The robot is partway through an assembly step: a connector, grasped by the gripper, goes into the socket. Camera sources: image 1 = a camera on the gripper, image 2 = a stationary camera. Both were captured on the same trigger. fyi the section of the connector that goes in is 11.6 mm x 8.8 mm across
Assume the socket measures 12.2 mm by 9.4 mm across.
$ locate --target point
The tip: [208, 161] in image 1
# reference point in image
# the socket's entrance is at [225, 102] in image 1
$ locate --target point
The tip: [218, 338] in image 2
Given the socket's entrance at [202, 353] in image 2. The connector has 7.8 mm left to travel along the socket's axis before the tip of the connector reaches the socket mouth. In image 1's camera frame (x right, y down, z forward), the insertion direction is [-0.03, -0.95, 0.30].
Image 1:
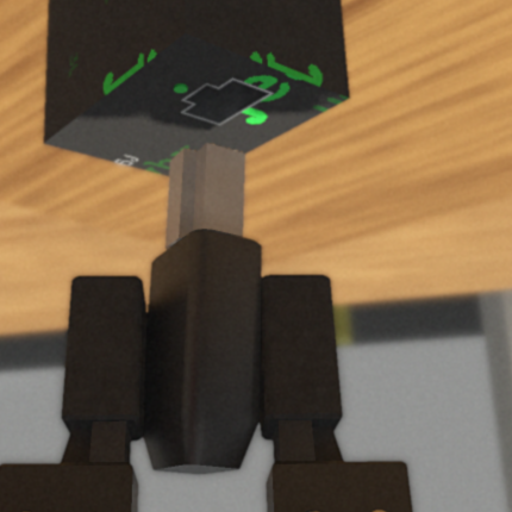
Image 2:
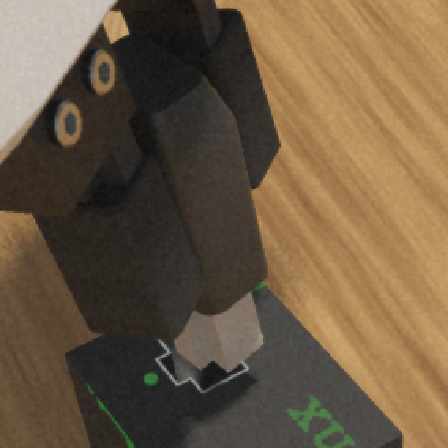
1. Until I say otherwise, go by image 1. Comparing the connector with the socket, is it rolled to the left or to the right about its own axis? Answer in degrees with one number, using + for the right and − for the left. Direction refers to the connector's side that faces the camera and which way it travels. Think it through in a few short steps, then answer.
Across its tip, its midline runs from [183, 154] to [233, 168]
Matched to the socket, that would run from [186, 153] to [230, 170]
So it's rolled about 11° to the left
Final answer: -11
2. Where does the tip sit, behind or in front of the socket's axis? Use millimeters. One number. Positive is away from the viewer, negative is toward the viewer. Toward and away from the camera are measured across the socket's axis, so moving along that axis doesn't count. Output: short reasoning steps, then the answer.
Image 1: tip at [208, 161], socket at [225, 102]
Image 2: tip at [218, 338], socket at [202, 353]
Let g be the gap along the axis, d the offset away from image 1's camera, and s the offset to the right in image 1
s ≈ -3.0 mm
In image 1 it looks 8.9 mm out along the axis: 0.88 g + 0.47 d + 0.01 s = 8.9
In image 2 it looks 2.5 mm across the axis (right is positive): 0.89 d + 0.45 s = 2.5
Solving: g = 7.8 mm, d = 4.3 mm
Final answer: 4.3
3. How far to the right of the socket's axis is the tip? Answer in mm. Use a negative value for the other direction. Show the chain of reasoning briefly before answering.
Tip at [208, 161], socket at [225, 102]
Gap along the axis ≈ 7.8 mm
Pushed straight in, it lands at [207, 116]
Its miss has a component of 19.0 px to the left
Scale that way ≈ 6.41 px/mm
Offset = 19.0 / 6.41 = 3.0 mm
Final answer: -3.0
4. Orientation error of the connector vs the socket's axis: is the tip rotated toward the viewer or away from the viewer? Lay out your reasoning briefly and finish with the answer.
If it were straight, the connector would be seen about 66° from end-on
It's seen about 63° from end-on
Its tail end leans 66 - 63 = 3° toward the viewer, so its tip points away from the viewer
Final answer: Away
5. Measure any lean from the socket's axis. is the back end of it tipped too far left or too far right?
left
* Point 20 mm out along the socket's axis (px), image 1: [230, 226]
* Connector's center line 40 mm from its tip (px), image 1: [197, 421]
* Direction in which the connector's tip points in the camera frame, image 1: [0.04, -0.93, 0.35]
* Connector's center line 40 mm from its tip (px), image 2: [156, 117]
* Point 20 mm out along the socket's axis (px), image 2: [186, 254]
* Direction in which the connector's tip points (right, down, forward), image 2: [0.08, 0.56, 0.83]
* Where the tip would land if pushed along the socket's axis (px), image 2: [224, 374]
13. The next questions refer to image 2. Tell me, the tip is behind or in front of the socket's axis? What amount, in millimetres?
In front, 4.6 mm
